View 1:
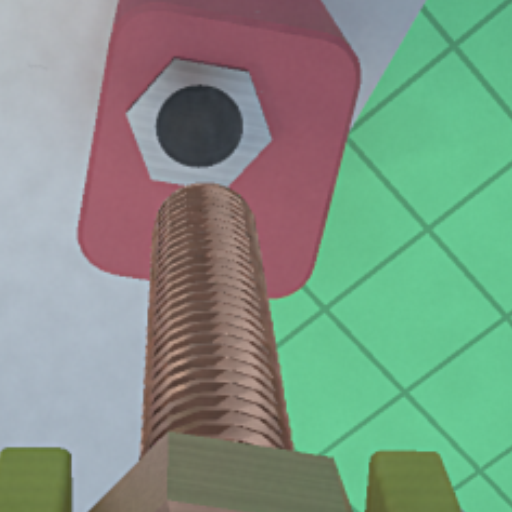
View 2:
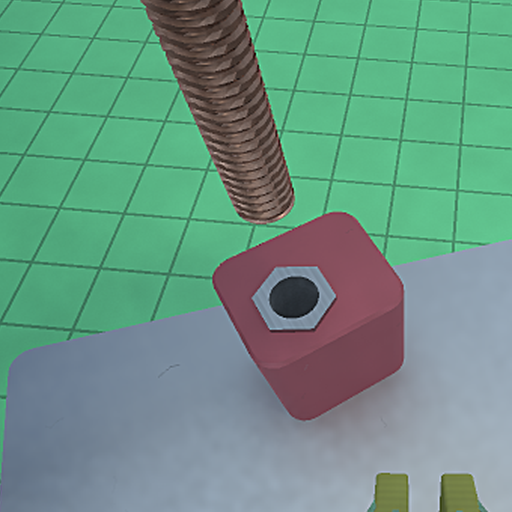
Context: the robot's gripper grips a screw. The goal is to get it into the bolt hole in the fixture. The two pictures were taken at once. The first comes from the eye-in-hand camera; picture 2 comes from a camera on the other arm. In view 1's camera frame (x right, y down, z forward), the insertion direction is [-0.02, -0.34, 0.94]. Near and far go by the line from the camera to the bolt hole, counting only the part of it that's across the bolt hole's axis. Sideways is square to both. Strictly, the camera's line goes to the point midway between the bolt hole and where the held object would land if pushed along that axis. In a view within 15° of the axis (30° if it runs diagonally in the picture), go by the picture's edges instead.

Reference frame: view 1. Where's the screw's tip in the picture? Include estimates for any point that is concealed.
(204, 227)
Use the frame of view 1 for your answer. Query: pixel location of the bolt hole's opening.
(199, 126)
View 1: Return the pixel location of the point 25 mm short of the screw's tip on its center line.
(207, 285)
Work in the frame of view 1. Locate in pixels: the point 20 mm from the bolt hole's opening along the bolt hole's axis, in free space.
(201, 154)
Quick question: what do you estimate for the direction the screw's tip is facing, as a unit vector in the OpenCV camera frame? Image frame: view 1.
[-0.01, -0.34, 0.94]
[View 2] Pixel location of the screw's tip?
(265, 201)
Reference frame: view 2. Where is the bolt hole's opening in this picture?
(294, 296)
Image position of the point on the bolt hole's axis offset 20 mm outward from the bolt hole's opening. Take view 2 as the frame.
(283, 269)
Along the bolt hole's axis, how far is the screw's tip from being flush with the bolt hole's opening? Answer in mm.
56 mm
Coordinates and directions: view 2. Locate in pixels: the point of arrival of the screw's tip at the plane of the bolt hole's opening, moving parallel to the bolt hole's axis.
(298, 294)
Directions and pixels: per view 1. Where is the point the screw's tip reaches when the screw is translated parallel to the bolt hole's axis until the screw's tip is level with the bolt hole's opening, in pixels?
(197, 135)
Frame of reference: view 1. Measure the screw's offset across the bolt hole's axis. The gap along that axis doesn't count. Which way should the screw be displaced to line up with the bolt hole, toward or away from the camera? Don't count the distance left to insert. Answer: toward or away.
toward
